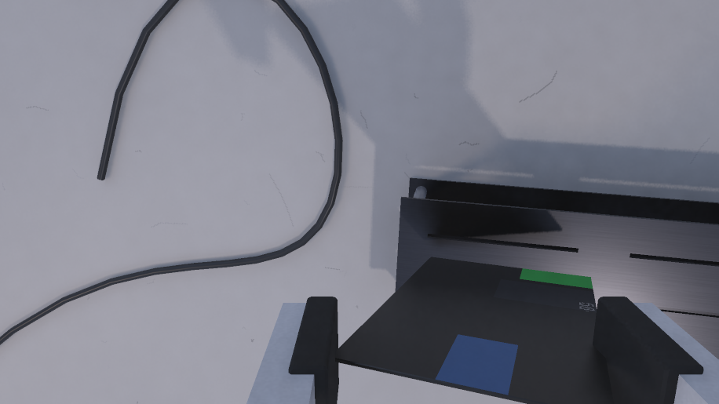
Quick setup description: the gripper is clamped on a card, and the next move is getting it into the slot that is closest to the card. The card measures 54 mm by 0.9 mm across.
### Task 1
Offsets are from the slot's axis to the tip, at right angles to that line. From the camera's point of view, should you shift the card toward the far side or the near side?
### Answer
The near side

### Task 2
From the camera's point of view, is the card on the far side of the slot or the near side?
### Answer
The far side

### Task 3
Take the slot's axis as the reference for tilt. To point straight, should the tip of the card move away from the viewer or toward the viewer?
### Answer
toward

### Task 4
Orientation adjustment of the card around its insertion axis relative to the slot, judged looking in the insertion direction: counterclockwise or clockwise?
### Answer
clockwise

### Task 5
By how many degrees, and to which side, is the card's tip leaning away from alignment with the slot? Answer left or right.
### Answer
9 degrees, right

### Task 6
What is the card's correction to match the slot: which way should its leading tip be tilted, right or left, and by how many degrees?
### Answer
Left, 9 degrees
